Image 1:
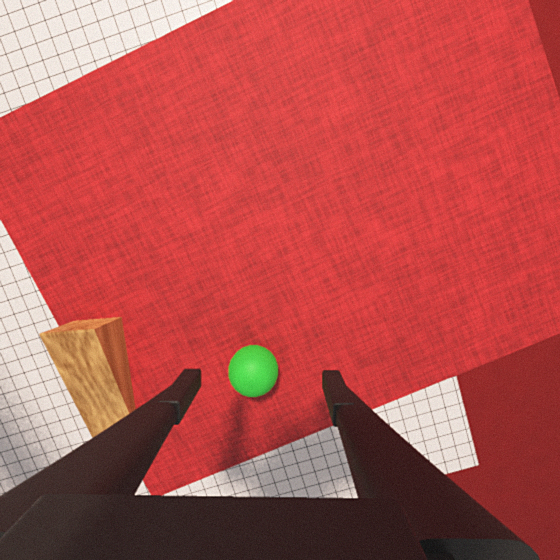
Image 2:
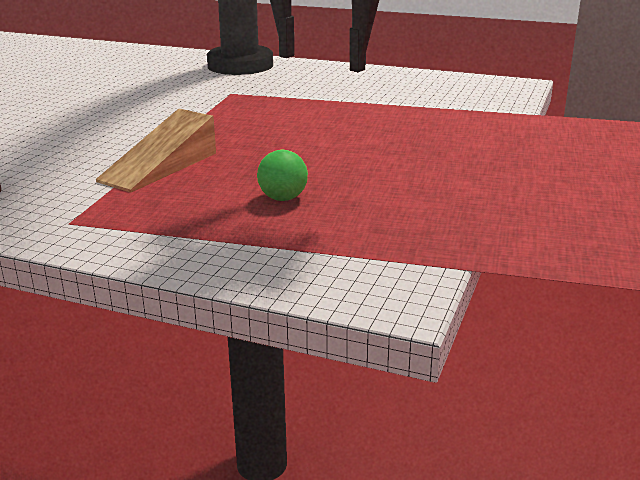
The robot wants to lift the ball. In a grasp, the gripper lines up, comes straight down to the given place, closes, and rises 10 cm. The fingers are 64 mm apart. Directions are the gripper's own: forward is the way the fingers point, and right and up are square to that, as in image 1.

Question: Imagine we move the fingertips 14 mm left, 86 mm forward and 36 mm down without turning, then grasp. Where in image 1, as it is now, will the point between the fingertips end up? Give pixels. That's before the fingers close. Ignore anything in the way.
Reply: (252, 372)

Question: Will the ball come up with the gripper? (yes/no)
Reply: yes
